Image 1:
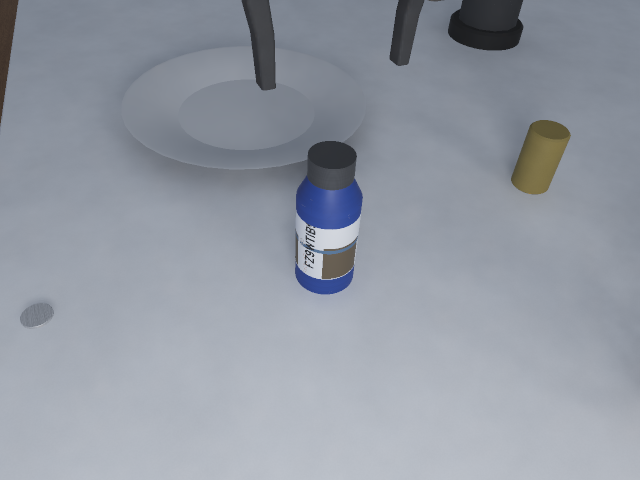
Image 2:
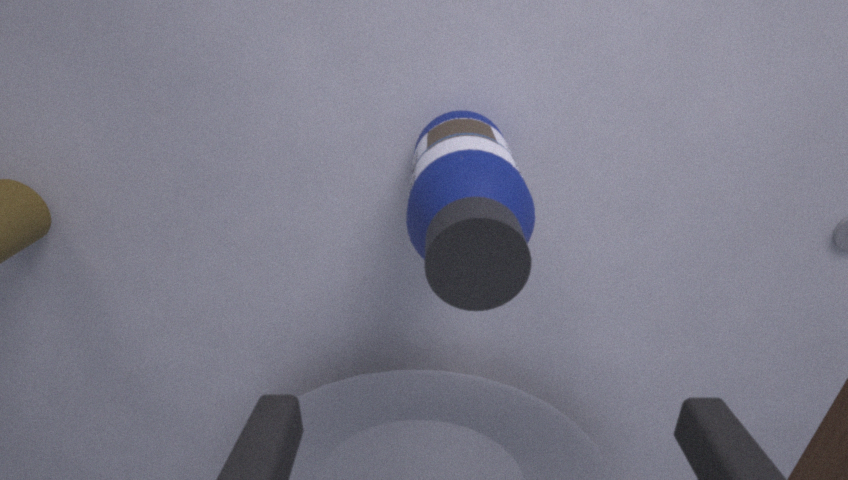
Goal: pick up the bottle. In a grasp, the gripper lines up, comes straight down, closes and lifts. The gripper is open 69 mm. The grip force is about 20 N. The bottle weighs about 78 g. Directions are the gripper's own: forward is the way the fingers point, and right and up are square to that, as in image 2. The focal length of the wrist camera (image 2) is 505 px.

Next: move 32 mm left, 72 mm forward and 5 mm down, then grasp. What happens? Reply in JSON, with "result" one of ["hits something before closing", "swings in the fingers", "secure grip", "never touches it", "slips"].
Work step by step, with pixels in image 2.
Open fingertips: (256, 257) and (472, 257)
Their height above the table: 73 mm
Way in: a finger hits the bottle at (485, 285).
Answer: {"result": "hits something before closing"}

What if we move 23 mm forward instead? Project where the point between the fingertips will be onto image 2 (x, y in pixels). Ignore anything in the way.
(478, 339)

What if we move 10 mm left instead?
(433, 416)
